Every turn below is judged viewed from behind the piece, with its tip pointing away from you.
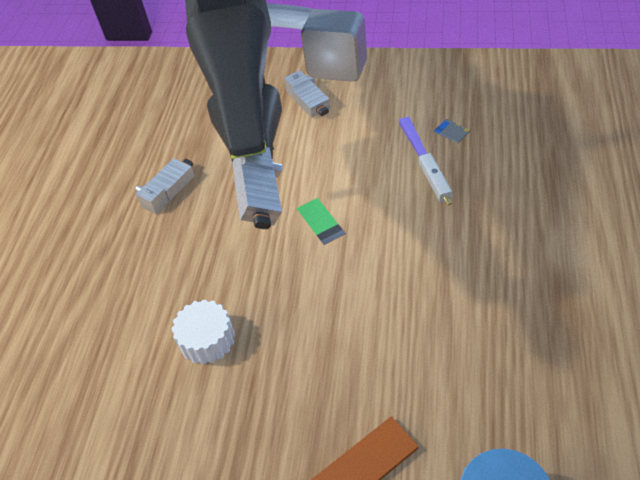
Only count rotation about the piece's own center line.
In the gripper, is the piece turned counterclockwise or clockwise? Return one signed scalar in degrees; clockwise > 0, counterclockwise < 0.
-31

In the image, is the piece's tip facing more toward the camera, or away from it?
toward

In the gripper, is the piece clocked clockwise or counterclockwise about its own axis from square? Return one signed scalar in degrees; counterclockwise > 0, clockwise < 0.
31
